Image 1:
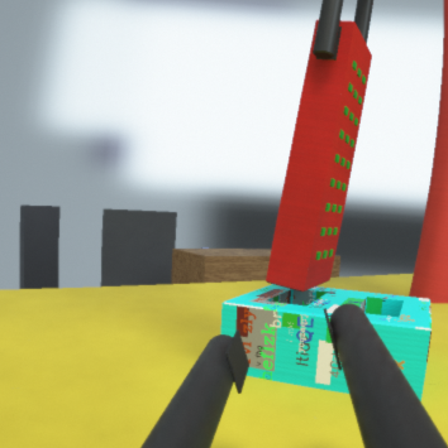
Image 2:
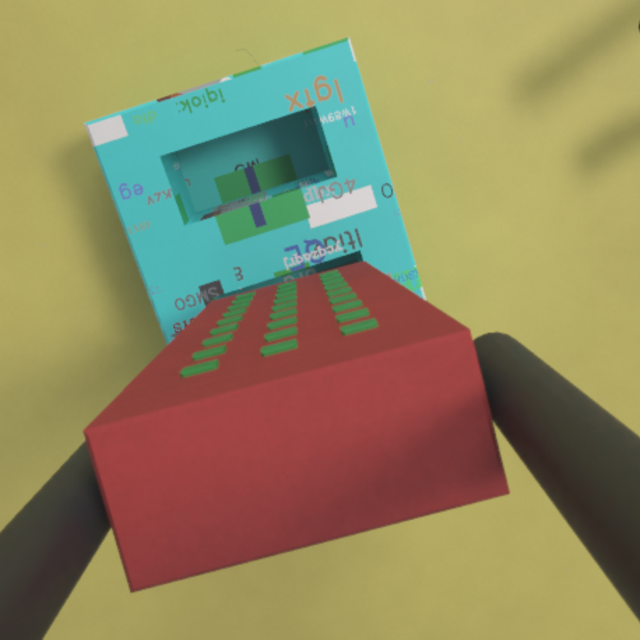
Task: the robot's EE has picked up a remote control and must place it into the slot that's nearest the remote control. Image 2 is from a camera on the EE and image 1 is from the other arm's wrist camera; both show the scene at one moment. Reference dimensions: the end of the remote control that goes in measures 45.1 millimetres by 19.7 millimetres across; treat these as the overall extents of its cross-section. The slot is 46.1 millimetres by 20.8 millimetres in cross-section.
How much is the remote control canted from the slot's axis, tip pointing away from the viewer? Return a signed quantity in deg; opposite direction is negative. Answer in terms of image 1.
+3
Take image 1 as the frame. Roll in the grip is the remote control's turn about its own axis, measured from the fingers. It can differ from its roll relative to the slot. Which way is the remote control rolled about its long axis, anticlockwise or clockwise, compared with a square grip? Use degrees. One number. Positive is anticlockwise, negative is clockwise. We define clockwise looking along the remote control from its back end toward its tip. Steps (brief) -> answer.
Across its tip, its midline runs from [283, 277] to [316, 286]
Square in the fingers, that would run from [283, 277] to [316, 286]
So it's rolled about 0°
Answer: 0
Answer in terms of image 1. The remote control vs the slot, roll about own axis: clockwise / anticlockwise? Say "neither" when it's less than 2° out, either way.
clockwise
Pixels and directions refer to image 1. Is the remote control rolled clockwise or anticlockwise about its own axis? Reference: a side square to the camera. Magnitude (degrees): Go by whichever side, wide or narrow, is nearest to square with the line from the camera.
clockwise, 18°
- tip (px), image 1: [300, 281]
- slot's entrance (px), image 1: [299, 296]
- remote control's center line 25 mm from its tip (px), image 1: [309, 235]
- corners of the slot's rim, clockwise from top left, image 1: [265, 300], [293, 288], [328, 292], [306, 306]
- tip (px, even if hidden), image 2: [296, 314]
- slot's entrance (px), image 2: [296, 307]
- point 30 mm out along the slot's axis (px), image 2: [299, 335]
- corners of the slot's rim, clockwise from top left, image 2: [210, 298], [360, 250], [380, 315], [233, 362]
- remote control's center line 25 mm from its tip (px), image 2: [297, 326]
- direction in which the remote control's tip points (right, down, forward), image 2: [-0.02, -0.08, 1.00]
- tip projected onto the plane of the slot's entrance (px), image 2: [296, 307]
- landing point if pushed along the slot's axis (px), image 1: [299, 296]
